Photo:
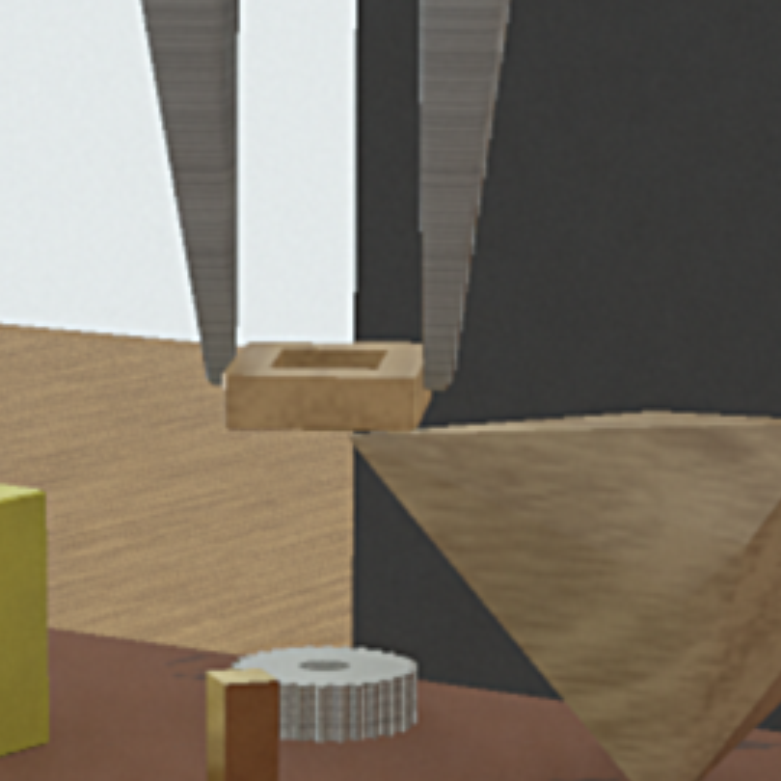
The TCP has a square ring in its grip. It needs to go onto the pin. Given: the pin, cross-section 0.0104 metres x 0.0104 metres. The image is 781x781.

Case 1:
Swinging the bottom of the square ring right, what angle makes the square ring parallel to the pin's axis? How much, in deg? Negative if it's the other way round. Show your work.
Bottom at (329, 412)
10 mm back along its center line: (329, 359)
If it were straight, that would be at (329, 359)
The difference has a component of 0.6 px left
At about 5.34 px/mm, that's 0.6 / 5.34 = 0.1 mm
Its top leans asin(0.1 / 10) = 1° that way, so its bottom points right
Answer: -1
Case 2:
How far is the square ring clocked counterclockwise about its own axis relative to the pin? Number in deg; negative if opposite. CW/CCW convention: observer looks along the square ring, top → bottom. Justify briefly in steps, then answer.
Across its bottom, its midline runs from (235, 410) to (423, 413)
Matched to the pin, that would run from (239, 418) to (418, 405)
So it's rolled about 25° clockwise
Answer: -25
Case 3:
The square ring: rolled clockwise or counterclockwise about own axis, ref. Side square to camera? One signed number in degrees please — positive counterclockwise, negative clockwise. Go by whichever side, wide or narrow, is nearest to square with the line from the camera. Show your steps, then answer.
Across its bottom, its midline runs from (235, 410) to (423, 413)
Square to the camera, that would run from (234, 412) to (424, 411)
So it's rolled about 7° clockwise
Answer: -7
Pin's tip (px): (242, 675)
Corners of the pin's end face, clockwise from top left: (207, 671), (261, 667), (278, 679), (224, 683)
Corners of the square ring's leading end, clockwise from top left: (248, 392), (432, 395), (415, 432), (222, 429)
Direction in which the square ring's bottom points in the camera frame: [0.00, 0.97, 0.23]
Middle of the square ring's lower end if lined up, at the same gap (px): (242, 433)
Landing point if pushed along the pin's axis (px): (328, 645)
